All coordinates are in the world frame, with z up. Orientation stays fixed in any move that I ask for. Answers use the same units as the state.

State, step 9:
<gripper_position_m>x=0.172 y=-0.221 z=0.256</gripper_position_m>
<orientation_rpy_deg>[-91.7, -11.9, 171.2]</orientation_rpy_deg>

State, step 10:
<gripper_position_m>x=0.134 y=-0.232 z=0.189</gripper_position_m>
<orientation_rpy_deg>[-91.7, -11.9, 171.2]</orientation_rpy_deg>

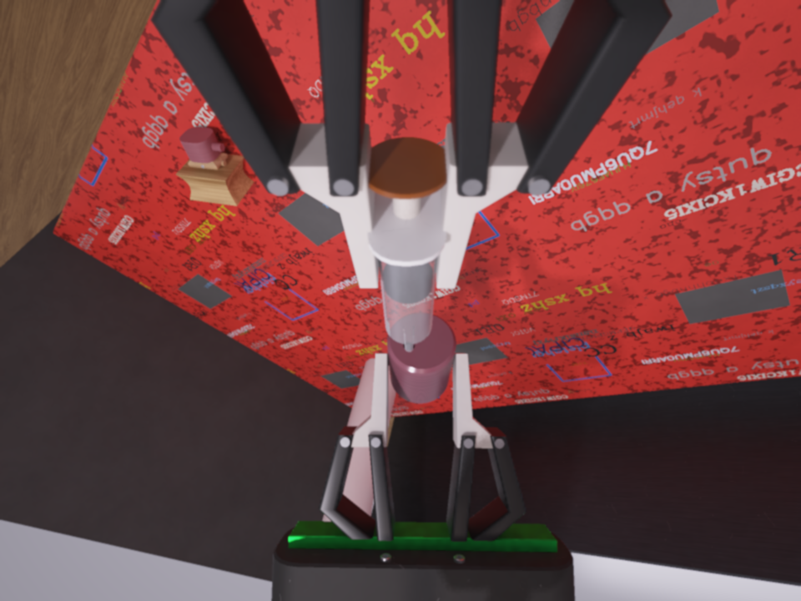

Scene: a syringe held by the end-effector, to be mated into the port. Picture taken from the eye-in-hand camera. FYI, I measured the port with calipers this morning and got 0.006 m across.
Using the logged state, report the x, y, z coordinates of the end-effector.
x=0.134 y=-0.232 z=0.189

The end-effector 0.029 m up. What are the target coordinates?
x=0.134 y=-0.232 z=0.218

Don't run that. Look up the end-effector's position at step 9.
x=0.172 y=-0.221 z=0.256
